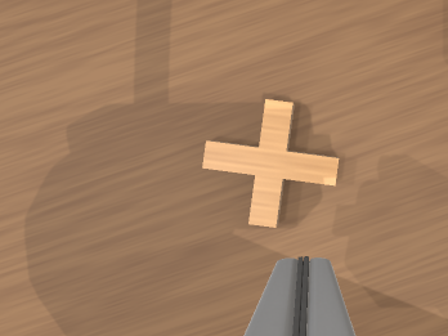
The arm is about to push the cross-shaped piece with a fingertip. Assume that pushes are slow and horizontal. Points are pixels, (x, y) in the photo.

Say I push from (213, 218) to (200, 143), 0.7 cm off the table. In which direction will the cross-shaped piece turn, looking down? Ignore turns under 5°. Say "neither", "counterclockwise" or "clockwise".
clockwise
